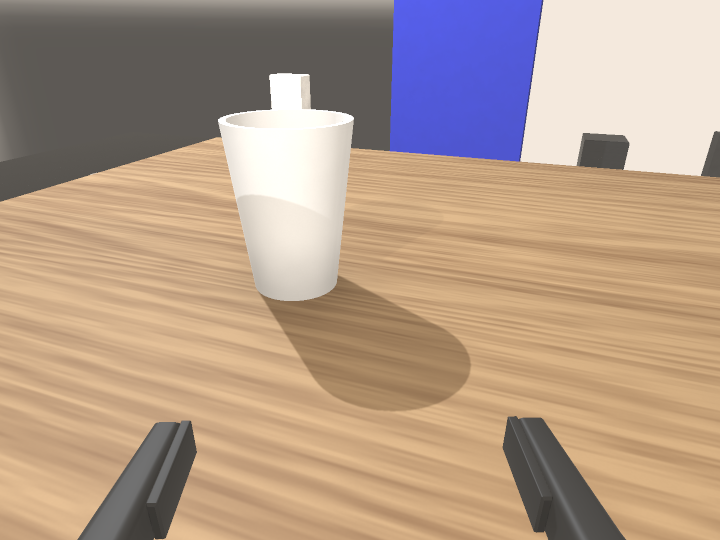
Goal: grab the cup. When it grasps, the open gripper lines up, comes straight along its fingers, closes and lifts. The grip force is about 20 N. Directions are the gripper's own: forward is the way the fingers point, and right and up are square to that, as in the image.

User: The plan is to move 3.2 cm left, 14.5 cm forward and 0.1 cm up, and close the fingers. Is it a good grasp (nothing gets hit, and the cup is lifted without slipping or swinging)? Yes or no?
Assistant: No

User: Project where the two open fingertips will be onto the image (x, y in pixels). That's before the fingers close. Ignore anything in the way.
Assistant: [211, 224] and [361, 224]
